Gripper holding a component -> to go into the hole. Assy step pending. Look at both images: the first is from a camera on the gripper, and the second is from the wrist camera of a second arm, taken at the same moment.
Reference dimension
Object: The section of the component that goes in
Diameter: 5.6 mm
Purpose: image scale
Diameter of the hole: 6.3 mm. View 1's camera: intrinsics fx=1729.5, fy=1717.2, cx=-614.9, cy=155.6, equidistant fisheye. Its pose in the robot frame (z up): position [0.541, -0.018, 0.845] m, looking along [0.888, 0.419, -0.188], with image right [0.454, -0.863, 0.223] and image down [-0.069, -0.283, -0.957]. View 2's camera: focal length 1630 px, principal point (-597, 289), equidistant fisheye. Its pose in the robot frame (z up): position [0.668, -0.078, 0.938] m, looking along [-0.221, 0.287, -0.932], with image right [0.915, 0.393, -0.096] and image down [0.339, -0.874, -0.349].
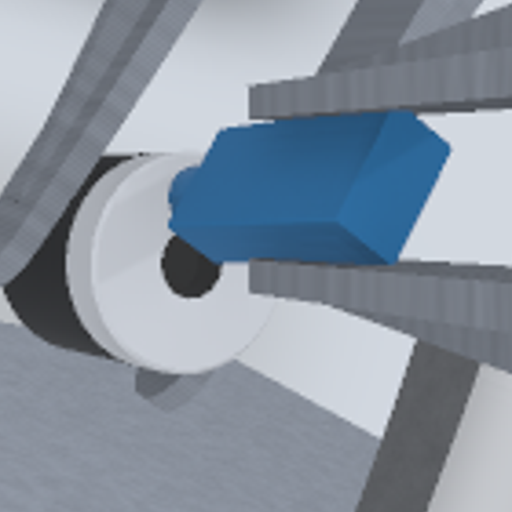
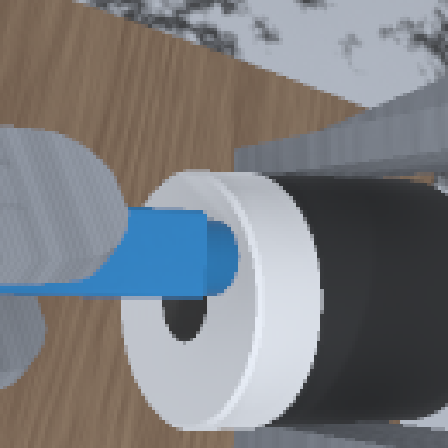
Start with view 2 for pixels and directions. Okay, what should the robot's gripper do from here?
Shift the component 3.2 mm down in the image and 4.8 mm farther from the camera. Then guide it straight in.
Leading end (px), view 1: (194, 197)
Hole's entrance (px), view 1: (192, 263)
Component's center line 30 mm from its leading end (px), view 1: (376, 184)
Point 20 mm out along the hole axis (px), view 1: (305, 273)
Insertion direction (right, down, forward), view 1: [-0.01, 0.02, 1.00]
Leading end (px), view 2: (217, 257)
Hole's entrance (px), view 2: (184, 300)
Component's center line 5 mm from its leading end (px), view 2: (164, 255)
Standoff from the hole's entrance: 0.2 mm
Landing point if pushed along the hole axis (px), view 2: (220, 258)
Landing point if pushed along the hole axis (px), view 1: (193, 197)
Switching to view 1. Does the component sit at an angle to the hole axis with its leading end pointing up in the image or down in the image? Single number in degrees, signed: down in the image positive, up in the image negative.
2
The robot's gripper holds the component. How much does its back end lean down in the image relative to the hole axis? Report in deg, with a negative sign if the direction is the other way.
-2
